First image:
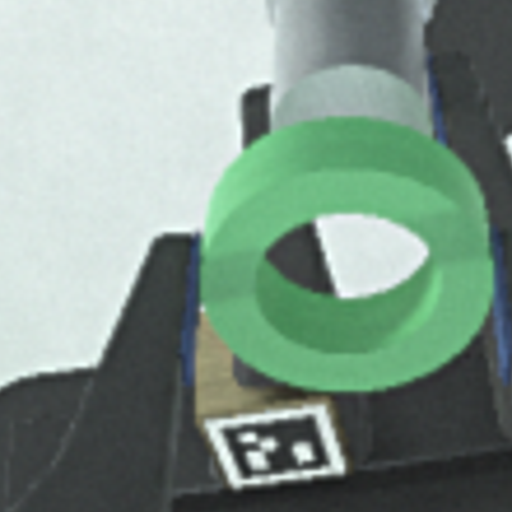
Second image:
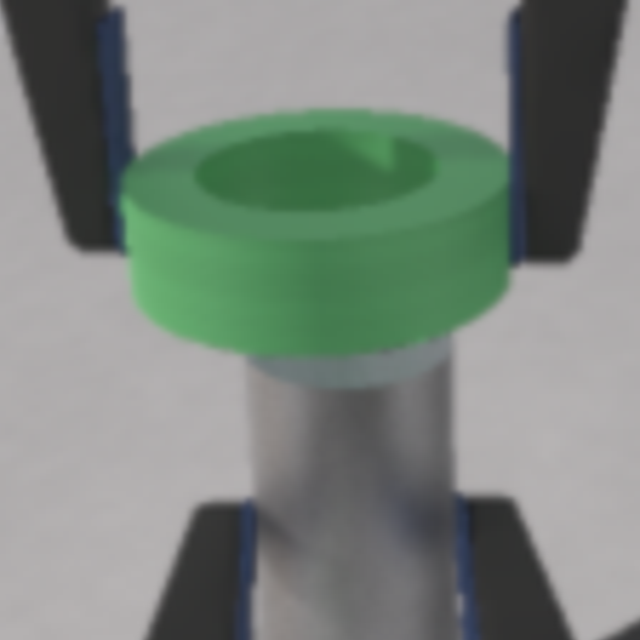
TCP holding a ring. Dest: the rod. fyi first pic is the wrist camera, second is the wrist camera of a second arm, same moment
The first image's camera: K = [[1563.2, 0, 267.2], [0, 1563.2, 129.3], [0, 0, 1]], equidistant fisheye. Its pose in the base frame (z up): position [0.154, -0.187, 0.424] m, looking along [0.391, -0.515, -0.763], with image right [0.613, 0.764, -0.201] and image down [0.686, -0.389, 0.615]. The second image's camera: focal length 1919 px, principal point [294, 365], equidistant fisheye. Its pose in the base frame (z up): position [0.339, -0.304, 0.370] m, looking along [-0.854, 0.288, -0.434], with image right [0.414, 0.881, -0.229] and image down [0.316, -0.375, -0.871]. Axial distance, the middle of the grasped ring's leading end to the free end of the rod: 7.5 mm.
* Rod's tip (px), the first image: [350, 134]
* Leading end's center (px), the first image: [345, 230]
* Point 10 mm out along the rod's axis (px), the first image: [351, 197]
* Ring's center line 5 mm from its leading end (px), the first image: [346, 264]
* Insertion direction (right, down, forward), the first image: [0.03, -0.57, 0.82]
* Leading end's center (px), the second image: [321, 279]
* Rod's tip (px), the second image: [347, 342]
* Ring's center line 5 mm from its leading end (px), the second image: [318, 212]
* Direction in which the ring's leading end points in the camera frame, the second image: [0.05, 0.90, 0.43]
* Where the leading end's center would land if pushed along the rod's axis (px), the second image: [326, 375]
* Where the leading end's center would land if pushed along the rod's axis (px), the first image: [345, 182]
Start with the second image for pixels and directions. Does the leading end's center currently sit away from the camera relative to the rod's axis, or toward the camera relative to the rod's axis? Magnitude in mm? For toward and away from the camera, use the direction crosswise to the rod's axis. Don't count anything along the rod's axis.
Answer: 6 mm toward
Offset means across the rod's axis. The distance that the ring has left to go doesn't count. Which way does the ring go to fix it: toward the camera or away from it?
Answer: Away from the camera, 6 mm.
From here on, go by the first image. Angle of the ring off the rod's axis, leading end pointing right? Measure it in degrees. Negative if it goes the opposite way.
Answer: 0
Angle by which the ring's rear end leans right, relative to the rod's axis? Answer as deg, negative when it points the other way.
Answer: 0
